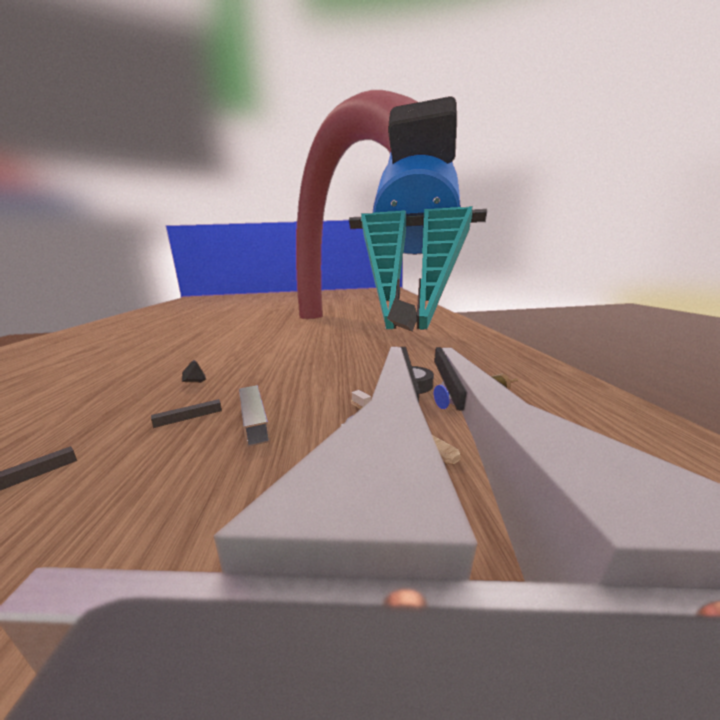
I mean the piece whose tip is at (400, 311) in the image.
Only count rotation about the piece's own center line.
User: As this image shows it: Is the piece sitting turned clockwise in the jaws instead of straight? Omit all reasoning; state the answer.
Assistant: Yes
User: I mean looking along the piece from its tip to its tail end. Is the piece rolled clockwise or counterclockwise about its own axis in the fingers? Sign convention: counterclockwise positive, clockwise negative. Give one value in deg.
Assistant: -19
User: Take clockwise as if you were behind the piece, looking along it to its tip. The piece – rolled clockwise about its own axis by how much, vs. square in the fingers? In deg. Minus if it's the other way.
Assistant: -19
